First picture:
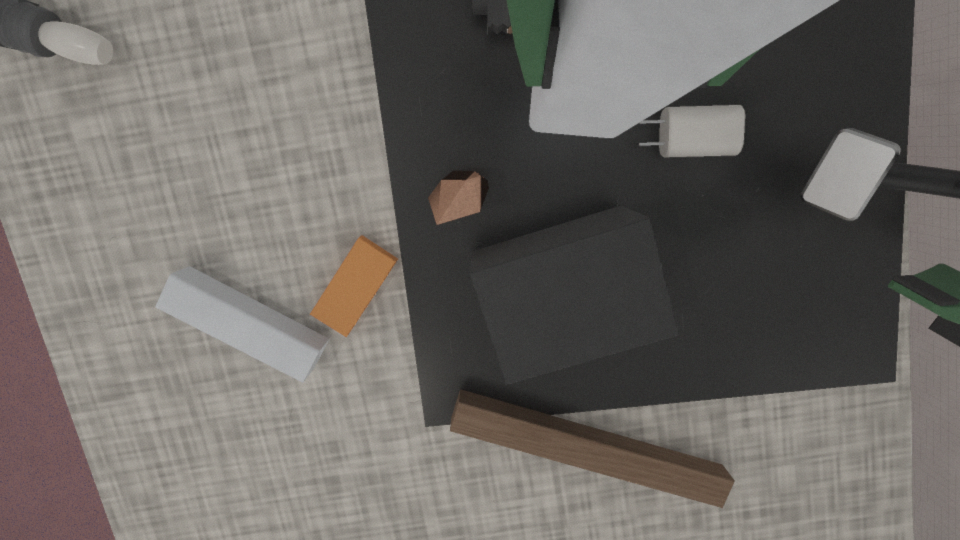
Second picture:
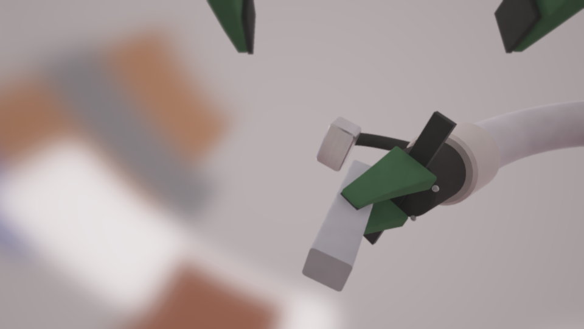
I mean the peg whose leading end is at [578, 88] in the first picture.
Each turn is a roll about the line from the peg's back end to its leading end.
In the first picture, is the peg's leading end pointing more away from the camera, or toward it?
Away
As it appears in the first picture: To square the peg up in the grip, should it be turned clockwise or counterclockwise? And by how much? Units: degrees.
5 deg counterclockwise
